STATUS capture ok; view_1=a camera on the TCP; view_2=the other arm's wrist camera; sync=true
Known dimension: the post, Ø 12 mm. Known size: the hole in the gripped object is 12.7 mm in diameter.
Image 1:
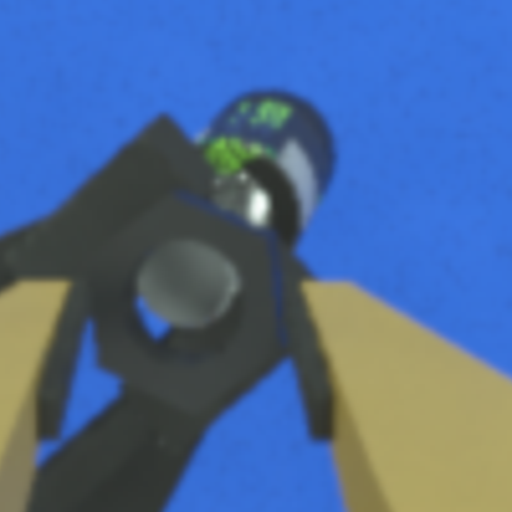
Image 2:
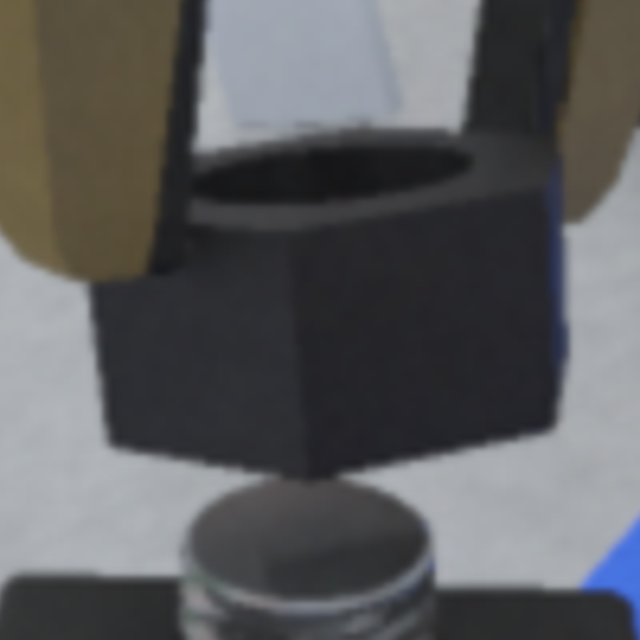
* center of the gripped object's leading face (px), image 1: (194, 292)
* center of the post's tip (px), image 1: (182, 278)
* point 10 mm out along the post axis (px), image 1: (162, 306)
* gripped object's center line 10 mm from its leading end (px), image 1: (182, 303)
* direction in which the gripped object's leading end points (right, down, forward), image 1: [0.13, 0.14, 0.98]
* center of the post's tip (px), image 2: (307, 536)
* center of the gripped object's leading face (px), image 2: (345, 404)
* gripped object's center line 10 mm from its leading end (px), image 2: (327, 177)
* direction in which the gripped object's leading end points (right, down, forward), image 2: [0.09, 0.91, 0.40]
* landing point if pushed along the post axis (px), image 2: (344, 513)
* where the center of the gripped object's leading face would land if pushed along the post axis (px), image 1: (205, 277)

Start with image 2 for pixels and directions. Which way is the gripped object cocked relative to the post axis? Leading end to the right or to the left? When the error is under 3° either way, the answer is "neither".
right

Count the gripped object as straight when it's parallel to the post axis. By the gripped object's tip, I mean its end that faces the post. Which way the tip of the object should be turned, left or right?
It should be turned to the left.

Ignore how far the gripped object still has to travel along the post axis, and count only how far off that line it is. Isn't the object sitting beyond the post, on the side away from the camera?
Yes

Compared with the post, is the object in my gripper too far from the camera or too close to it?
It's too far from the camera.

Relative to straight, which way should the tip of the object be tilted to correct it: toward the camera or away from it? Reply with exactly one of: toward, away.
away
